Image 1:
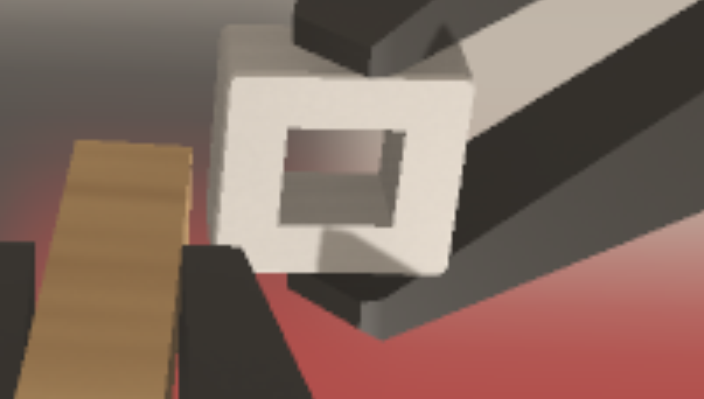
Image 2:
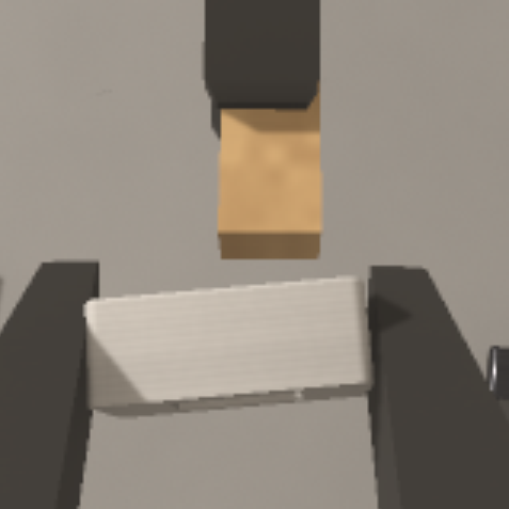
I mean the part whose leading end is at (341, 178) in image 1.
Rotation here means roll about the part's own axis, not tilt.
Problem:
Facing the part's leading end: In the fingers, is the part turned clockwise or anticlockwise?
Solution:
Clockwise
